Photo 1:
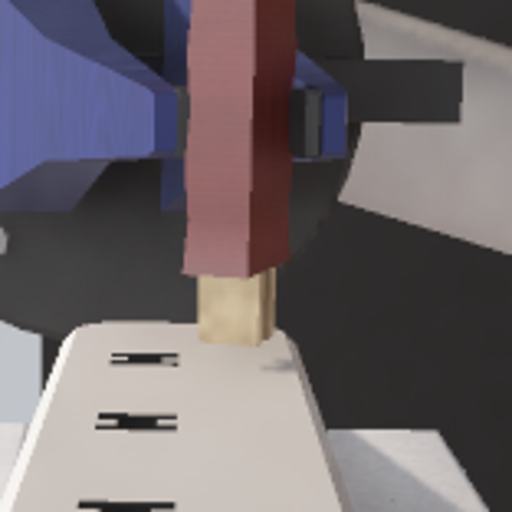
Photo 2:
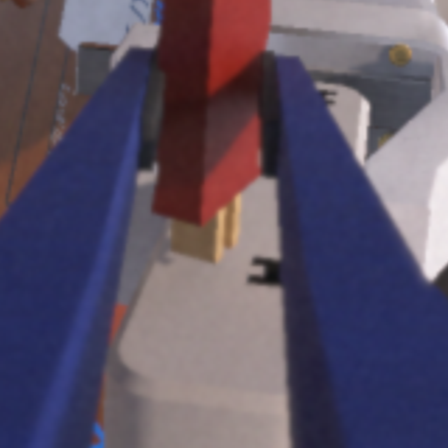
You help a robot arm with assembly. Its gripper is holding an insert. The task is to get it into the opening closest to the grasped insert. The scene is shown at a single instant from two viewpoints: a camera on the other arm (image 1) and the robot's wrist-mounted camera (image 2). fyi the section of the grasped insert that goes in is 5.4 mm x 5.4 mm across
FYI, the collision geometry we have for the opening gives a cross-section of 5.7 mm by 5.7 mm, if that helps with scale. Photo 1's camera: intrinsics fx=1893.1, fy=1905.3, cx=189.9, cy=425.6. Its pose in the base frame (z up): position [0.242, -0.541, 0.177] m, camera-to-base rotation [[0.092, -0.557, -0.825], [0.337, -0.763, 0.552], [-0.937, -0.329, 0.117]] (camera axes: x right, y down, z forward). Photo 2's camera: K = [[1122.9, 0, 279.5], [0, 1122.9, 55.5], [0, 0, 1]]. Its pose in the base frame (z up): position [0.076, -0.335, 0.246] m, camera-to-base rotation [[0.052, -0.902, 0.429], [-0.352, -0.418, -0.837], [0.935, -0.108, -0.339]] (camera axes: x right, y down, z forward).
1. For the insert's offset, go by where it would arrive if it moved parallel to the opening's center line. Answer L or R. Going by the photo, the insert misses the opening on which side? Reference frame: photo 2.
L
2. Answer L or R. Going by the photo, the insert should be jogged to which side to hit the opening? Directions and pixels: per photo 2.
R
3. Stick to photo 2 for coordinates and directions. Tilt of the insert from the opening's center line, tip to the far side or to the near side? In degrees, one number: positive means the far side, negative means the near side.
-0.3
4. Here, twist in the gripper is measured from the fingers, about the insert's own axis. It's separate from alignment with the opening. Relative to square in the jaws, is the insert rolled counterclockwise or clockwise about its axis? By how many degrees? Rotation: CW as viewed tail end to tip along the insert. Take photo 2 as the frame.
25.9° clockwise
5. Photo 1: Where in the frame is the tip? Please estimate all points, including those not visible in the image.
(236, 339)
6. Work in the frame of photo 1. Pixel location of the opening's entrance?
(145, 359)
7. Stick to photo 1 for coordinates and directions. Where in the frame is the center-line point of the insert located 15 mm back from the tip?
(240, 167)
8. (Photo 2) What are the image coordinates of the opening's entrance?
(277, 272)
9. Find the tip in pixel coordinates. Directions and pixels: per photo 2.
(204, 248)
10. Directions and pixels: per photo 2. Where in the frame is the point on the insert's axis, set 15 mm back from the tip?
(211, 118)
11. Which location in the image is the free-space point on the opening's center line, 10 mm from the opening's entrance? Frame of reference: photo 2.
(283, 188)
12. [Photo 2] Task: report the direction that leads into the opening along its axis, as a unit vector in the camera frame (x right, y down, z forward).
[-0.07, 0.94, 0.32]
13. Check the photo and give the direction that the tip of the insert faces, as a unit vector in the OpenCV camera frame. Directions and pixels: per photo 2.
[-0.07, 0.94, 0.32]
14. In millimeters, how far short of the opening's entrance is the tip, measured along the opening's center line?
1.9 mm
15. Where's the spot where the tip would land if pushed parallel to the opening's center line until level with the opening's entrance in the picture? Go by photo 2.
(203, 263)
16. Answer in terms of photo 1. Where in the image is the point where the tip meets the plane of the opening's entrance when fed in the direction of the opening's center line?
(235, 361)
